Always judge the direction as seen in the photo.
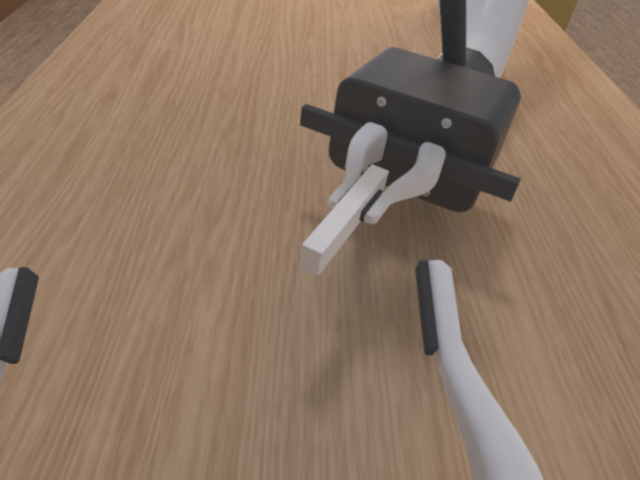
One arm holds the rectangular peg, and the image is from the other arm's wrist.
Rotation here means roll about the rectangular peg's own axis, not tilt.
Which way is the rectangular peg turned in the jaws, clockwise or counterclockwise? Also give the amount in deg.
Clockwise, 2 degrees
